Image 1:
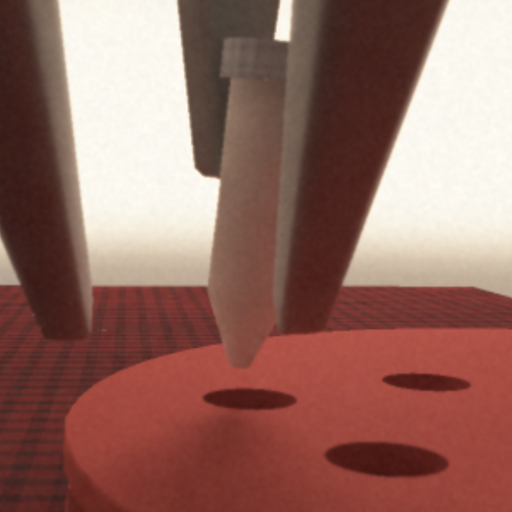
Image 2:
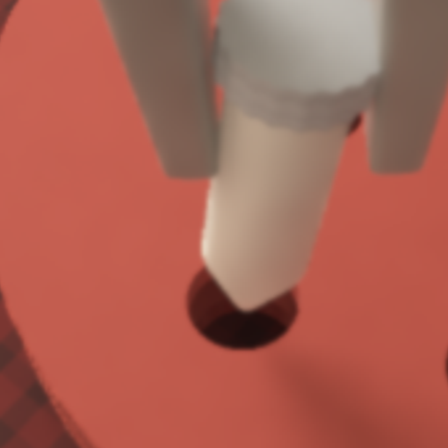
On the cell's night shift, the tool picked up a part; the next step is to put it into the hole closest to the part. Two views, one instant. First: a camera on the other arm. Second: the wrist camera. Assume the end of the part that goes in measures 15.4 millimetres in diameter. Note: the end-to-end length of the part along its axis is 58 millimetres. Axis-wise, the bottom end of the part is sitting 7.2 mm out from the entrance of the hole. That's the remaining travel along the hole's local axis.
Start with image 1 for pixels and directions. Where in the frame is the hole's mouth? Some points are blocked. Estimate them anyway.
[249, 398]
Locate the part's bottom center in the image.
[239, 365]
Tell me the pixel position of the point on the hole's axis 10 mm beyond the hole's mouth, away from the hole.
[251, 348]
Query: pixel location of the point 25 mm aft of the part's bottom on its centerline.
[255, 235]
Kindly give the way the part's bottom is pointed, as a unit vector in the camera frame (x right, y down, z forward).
[-0.09, 0.95, 0.29]
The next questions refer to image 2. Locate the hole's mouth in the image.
[242, 300]
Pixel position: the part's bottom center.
[246, 298]
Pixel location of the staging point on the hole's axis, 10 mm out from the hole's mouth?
[241, 267]
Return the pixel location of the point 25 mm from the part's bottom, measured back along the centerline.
[266, 204]
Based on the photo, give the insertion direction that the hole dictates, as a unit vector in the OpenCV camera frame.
[0.00, 0.57, 0.83]
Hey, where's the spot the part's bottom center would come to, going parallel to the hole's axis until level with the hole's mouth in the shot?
[247, 321]
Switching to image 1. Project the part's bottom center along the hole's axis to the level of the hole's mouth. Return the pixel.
[238, 402]
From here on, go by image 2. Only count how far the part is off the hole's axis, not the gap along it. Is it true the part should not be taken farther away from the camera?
No
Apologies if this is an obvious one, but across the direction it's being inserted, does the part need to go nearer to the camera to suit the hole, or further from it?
further
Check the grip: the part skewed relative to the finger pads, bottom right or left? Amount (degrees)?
9° left
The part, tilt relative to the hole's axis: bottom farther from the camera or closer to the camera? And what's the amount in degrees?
0°
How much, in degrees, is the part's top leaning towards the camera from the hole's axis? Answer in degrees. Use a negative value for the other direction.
0
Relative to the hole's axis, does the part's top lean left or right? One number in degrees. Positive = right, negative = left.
7
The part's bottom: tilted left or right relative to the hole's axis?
left
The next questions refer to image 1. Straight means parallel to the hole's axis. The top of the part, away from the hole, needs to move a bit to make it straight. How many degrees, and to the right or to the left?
6° to the left
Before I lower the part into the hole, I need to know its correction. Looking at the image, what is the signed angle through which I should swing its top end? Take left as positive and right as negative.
6°
